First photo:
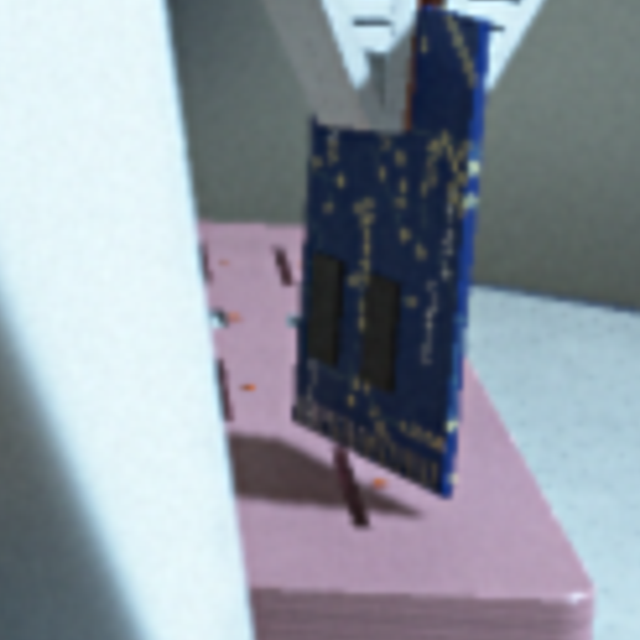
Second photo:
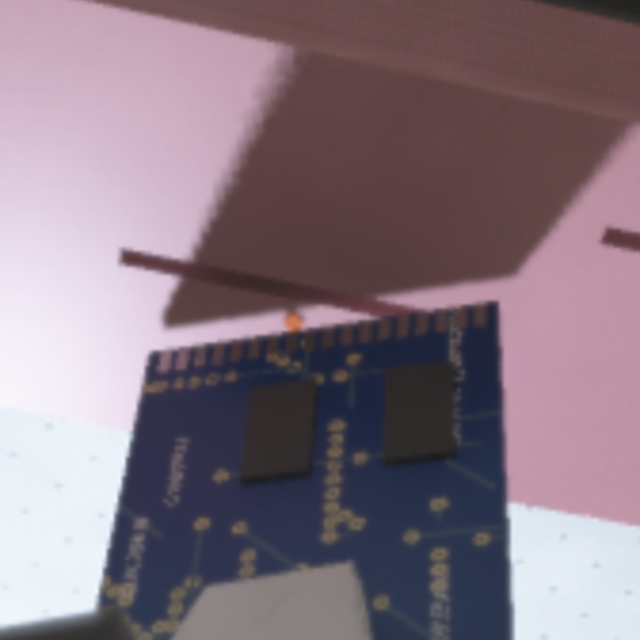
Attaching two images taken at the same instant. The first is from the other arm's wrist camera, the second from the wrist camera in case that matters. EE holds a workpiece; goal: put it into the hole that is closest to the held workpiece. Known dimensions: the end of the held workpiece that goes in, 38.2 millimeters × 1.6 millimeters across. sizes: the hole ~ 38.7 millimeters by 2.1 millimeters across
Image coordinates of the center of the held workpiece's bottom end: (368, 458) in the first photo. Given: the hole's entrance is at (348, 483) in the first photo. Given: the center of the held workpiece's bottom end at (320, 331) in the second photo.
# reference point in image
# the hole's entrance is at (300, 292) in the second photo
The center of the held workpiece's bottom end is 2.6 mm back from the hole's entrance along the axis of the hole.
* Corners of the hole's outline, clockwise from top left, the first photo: (328, 443), (345, 444), (371, 528), (353, 527)
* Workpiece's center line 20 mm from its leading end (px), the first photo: (379, 301)
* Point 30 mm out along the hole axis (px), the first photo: (365, 244)
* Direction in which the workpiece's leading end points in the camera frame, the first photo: [-0.06, 0.96, 0.29]
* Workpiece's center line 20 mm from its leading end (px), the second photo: (309, 459)
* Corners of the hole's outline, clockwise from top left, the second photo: (120, 247), (478, 320), (473, 336), (118, 264)
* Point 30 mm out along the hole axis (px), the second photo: (279, 488)
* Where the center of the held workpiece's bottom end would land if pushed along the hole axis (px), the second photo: (322, 316)
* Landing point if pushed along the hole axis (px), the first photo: (367, 478)

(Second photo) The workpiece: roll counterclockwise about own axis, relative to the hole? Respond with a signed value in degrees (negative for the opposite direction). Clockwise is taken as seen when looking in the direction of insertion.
24.4

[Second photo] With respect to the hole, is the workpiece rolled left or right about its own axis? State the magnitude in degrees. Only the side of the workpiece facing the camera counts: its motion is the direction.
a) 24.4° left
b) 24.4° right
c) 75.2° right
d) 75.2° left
a

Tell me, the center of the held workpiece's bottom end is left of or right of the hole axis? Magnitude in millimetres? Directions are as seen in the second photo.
2.6 mm right

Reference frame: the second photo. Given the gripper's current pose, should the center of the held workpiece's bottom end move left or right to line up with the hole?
Left

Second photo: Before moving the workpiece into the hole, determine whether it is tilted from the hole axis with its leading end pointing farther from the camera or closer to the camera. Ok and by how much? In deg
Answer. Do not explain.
0.0°

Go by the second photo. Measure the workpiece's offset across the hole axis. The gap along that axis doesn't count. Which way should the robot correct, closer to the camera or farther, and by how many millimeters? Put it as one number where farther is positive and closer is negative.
-2.8 mm
